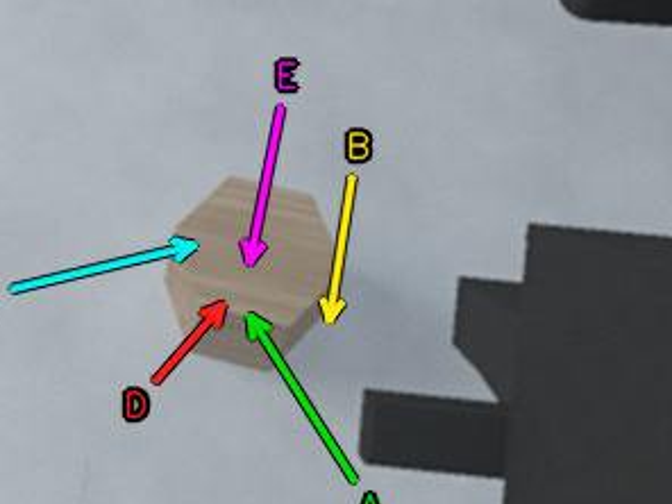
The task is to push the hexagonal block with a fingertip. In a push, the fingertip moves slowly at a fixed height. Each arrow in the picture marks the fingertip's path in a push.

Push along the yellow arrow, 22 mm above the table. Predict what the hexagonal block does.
It slides, and turns clockwise by about 25° (seen from above).

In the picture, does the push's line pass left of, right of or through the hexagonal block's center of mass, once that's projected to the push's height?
Right of it

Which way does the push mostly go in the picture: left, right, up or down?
down

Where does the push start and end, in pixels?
From (351, 177) to (329, 319)
